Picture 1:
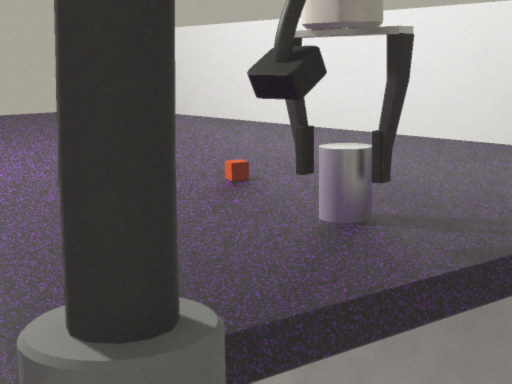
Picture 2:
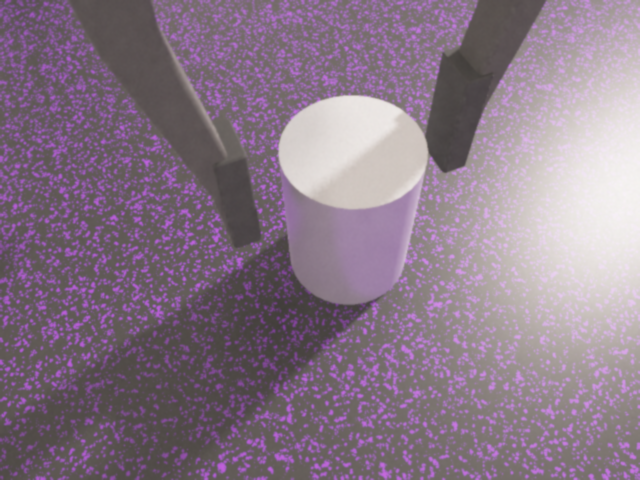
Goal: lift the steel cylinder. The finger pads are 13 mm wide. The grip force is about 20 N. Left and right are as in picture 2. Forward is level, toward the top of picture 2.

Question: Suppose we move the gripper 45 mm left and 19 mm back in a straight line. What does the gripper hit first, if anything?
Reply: The steel cylinder
